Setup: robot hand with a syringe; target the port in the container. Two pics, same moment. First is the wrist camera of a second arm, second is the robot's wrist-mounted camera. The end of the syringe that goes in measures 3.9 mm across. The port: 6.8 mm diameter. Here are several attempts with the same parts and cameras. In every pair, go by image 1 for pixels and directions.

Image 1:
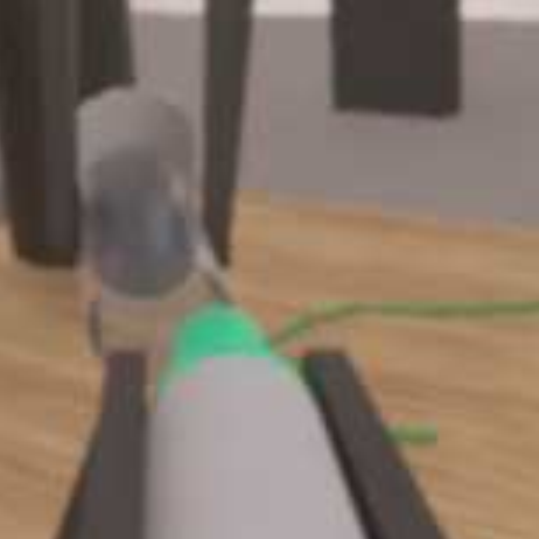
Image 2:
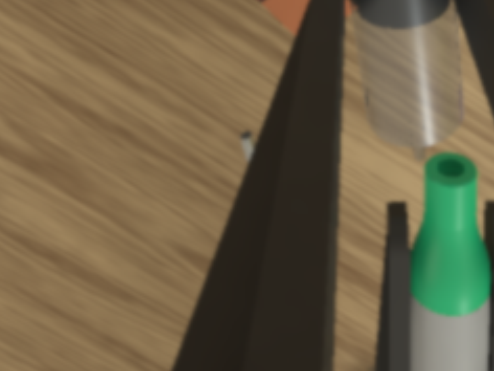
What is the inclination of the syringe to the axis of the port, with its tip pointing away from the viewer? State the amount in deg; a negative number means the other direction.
10

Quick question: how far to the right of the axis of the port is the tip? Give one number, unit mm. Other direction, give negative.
-7.3
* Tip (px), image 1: [170, 365]
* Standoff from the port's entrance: 1.3 mm

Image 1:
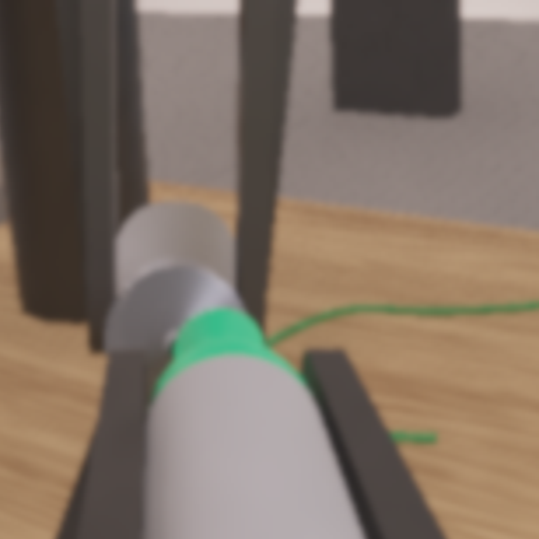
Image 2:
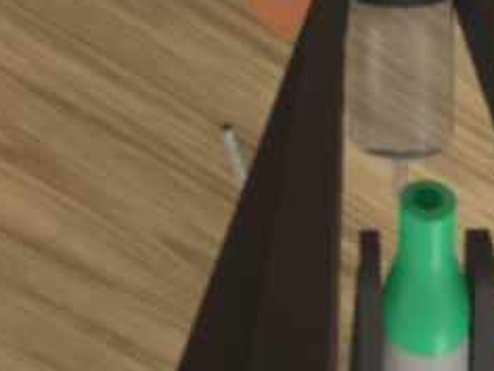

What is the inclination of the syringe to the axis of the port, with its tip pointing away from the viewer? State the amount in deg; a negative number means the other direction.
-12

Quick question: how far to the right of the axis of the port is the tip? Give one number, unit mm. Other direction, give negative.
-5.8
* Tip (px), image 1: [178, 349]
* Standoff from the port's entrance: 0.5 mm

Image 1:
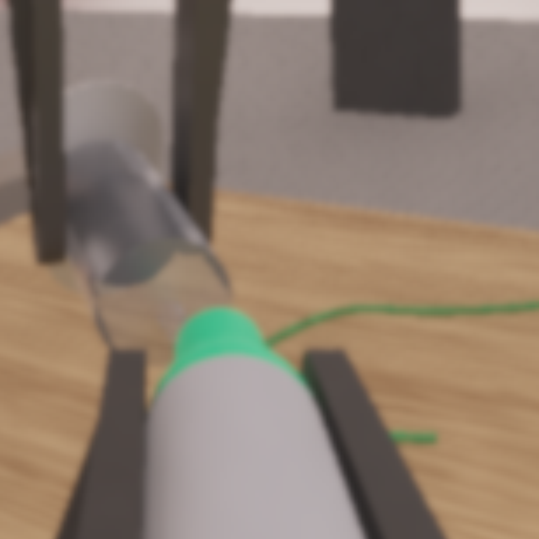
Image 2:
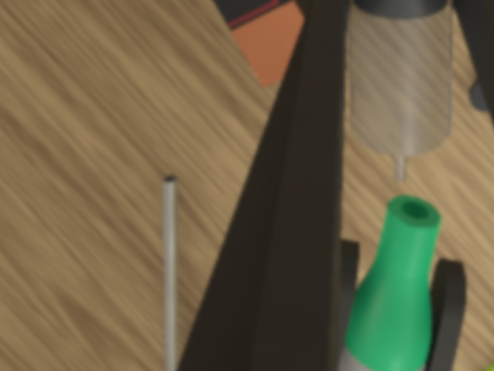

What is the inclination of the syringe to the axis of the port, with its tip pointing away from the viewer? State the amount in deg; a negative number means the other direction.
10

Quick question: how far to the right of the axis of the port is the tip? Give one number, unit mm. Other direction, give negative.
-4.8
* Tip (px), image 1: [185, 342]
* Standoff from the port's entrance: 6.2 mm
